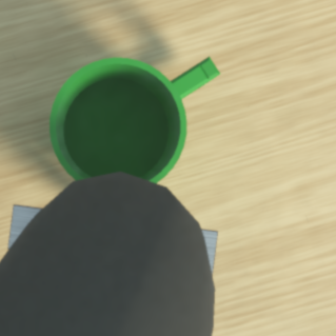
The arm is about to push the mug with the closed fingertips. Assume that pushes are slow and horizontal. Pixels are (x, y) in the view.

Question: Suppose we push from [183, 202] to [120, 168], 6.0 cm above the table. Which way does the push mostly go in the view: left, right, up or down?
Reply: left

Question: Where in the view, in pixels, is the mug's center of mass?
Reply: [125, 123]

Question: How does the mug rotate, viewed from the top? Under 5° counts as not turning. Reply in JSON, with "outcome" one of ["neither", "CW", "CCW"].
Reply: {"outcome": "CW"}
